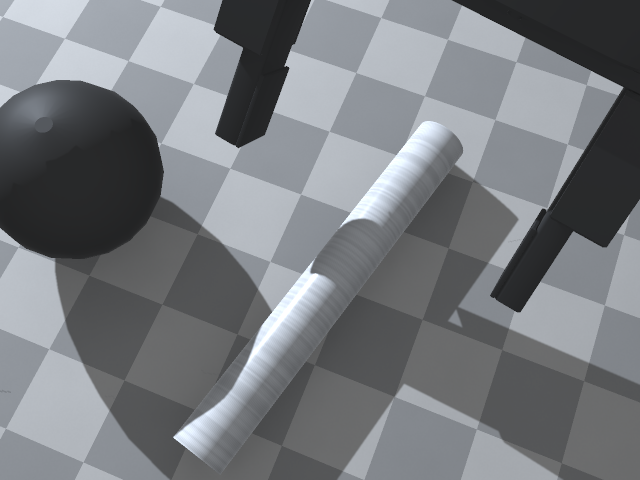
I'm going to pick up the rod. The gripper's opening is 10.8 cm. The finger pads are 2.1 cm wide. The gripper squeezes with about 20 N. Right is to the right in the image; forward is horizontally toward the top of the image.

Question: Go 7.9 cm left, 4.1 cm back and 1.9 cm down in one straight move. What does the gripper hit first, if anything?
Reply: The ball
